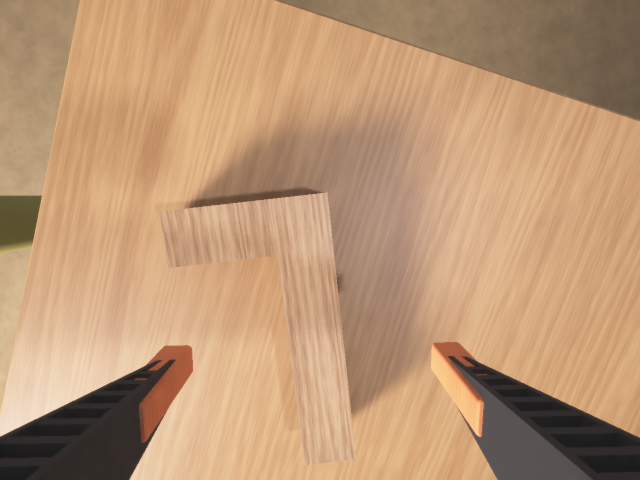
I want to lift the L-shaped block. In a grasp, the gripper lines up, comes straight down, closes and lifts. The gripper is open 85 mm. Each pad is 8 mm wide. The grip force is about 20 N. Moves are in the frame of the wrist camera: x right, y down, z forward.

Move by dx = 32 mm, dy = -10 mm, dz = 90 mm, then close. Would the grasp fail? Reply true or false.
true

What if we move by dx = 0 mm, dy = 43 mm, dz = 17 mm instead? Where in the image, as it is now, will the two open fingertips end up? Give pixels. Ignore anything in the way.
(208, 450) and (417, 446)

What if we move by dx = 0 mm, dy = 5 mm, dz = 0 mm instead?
(193, 372) and (431, 369)

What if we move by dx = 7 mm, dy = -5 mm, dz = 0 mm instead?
(212, 344) and (449, 341)

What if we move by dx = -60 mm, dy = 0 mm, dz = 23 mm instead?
(71, 340) and (273, 337)

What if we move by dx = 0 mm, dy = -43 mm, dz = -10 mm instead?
(181, 238) and (441, 237)

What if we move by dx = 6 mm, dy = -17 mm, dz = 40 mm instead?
(236, 294) and (416, 292)
